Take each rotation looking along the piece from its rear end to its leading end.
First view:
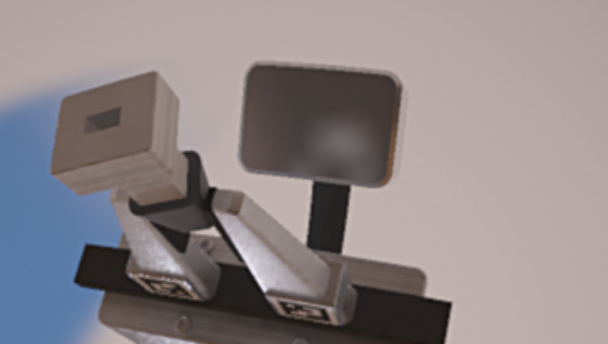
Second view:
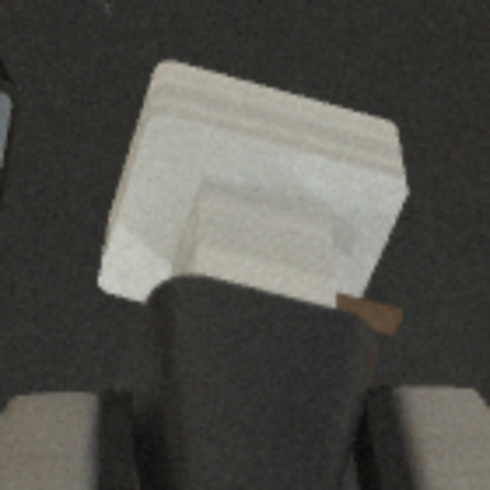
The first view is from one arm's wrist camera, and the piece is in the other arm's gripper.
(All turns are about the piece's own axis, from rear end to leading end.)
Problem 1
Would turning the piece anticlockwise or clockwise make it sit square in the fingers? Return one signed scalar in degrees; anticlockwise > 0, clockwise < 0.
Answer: 15
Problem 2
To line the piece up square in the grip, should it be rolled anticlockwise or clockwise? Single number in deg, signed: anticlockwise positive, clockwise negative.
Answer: 15
